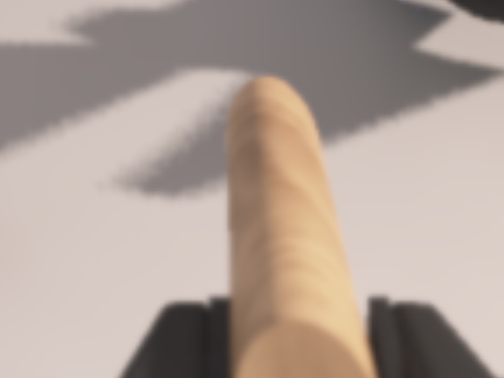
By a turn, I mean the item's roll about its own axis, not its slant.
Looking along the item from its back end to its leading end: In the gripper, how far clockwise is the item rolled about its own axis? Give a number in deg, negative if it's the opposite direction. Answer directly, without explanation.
-12
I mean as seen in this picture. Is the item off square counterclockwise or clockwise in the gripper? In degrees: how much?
counterclockwise, 12°
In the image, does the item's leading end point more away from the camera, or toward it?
away
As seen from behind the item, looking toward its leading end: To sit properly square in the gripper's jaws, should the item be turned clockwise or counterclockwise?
clockwise
